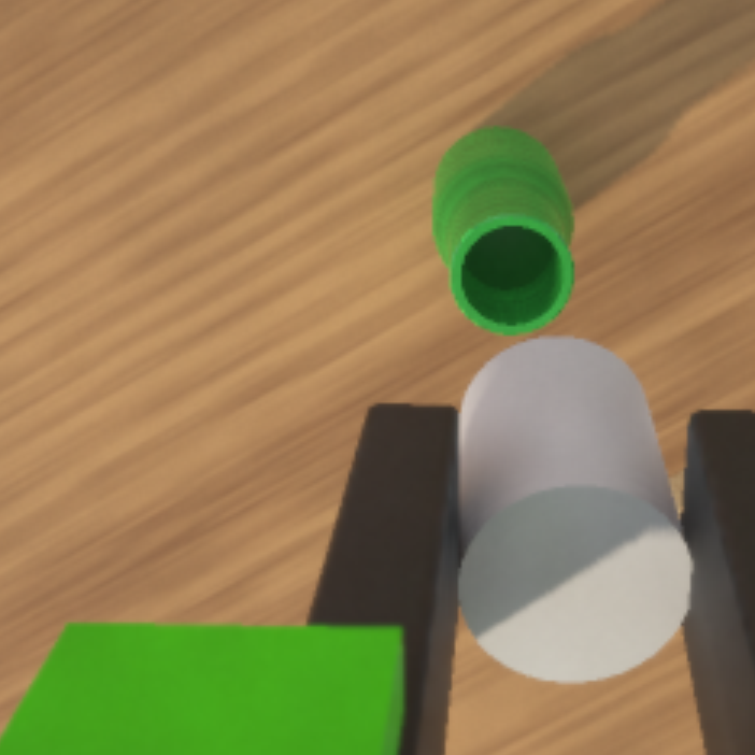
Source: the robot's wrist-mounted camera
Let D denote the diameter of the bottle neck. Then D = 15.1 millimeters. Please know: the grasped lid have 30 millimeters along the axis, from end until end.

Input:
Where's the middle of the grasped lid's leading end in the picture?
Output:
(554, 421)
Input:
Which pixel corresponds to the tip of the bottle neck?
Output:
(512, 276)
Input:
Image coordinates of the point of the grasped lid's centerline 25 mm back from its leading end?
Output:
(571, 555)
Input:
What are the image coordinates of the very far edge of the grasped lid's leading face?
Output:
(569, 501)
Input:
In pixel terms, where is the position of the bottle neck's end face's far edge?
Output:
(523, 334)
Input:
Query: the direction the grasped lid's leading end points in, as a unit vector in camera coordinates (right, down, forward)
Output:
[-0.04, -0.43, 0.90]
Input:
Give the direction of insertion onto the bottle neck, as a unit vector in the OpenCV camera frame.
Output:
[-0.06, -0.35, 0.94]
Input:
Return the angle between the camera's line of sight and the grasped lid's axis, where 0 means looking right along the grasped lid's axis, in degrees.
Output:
27.4 deg
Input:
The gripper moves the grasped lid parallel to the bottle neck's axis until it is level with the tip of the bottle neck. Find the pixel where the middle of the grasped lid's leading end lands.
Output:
(536, 337)
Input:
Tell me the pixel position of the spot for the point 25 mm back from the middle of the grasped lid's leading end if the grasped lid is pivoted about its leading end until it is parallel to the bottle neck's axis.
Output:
(576, 532)
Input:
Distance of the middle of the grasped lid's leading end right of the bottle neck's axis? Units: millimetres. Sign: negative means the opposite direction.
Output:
1.5
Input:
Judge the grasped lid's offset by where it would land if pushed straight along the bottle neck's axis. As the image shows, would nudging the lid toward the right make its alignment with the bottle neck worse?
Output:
Yes
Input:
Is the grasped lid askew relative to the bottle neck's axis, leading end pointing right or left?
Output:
right
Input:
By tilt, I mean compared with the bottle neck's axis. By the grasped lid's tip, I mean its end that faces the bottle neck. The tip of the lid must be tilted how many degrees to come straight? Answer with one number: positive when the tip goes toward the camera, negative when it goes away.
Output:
-5.0°
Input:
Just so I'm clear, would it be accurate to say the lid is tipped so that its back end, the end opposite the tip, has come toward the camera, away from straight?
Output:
No
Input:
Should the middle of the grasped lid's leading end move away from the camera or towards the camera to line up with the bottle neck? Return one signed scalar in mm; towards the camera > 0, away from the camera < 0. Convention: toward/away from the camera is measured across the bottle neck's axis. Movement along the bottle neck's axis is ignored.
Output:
8.2
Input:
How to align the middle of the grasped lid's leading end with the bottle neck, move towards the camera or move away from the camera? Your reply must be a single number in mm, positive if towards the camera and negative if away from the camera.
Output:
8.2
